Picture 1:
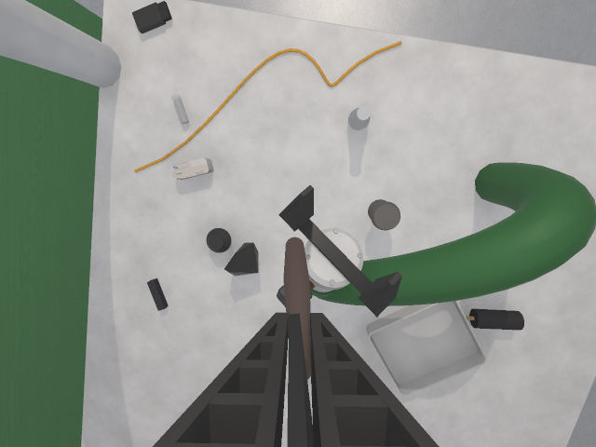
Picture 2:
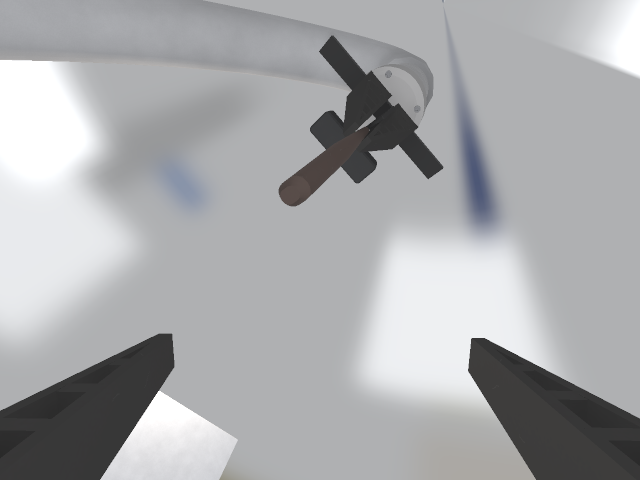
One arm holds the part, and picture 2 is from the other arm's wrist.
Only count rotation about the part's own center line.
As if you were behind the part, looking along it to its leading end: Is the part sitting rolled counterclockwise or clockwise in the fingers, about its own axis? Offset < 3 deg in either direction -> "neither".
counterclockwise
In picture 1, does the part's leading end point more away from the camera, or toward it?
away
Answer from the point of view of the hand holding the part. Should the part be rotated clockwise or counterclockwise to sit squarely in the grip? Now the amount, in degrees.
clockwise, 7 deg
